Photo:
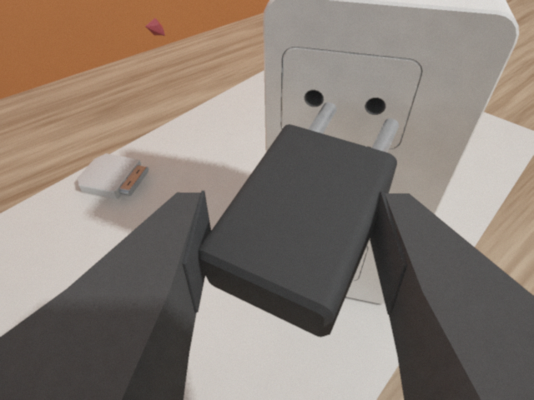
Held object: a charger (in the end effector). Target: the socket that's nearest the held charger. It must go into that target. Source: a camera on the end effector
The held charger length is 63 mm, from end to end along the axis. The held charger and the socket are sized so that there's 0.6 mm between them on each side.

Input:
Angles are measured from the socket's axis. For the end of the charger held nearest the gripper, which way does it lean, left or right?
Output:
left
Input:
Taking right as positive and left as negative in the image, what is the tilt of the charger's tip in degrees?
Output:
14°
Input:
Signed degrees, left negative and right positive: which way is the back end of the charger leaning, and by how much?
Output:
-14°
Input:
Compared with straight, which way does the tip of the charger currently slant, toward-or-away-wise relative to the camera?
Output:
Toward the camera
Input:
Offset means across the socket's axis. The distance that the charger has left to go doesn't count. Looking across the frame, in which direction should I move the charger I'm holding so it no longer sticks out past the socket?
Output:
To the left.
